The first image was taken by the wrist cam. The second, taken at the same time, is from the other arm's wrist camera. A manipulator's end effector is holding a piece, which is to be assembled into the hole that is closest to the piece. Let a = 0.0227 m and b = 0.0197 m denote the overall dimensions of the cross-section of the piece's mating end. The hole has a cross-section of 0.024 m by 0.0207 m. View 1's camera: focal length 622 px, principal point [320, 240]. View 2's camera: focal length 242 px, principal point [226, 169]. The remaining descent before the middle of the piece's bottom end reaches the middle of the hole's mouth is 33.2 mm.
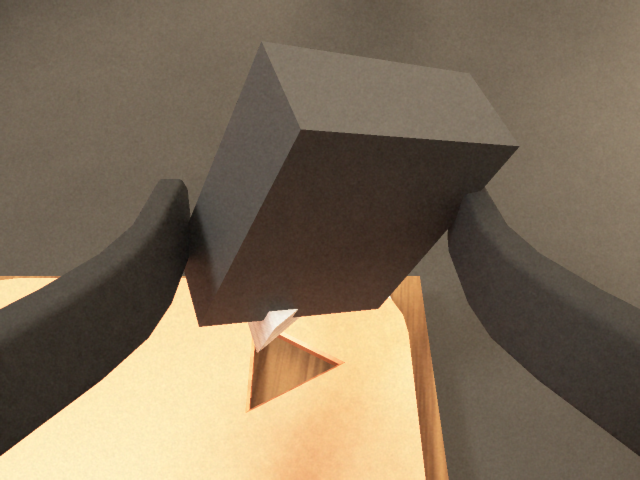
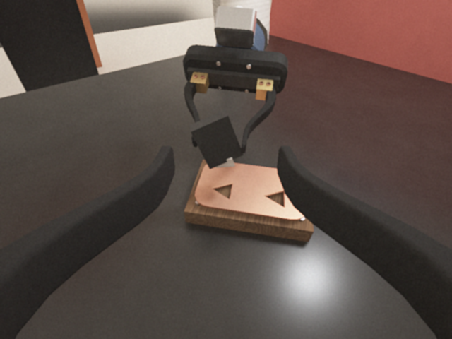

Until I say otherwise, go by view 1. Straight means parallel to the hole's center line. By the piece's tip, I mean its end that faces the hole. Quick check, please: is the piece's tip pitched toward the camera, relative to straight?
No

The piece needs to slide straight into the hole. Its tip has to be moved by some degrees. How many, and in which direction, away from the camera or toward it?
4.7 degrees, toward the camera.

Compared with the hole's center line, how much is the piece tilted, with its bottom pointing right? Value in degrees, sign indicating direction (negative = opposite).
-23.0

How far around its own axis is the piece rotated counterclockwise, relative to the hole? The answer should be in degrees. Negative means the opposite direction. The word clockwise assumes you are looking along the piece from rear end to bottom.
+21.4

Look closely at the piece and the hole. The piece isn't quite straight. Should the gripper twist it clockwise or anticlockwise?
clockwise

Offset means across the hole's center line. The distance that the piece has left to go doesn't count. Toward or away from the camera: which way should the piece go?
Away from the camera

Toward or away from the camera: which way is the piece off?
Toward the camera

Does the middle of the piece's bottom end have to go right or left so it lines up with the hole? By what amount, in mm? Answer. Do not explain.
right, 1.2 mm

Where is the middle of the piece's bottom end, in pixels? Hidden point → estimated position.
[270, 299]

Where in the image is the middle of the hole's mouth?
[281, 362]

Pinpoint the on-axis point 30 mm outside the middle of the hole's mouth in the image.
[275, 283]

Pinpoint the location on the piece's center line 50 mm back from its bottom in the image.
[394, 103]

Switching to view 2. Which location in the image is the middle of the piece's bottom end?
[227, 163]

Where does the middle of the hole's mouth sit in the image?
[224, 189]

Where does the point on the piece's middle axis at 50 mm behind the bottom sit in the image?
[208, 121]

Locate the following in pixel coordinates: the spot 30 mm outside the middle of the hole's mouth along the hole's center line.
[225, 169]

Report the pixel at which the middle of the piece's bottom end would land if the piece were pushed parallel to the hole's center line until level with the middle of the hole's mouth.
[226, 185]

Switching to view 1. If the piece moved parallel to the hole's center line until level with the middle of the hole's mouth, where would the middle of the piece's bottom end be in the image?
[278, 387]

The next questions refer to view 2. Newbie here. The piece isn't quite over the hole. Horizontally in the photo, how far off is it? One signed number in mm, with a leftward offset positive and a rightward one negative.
-1.1 mm

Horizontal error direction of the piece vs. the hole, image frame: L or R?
R
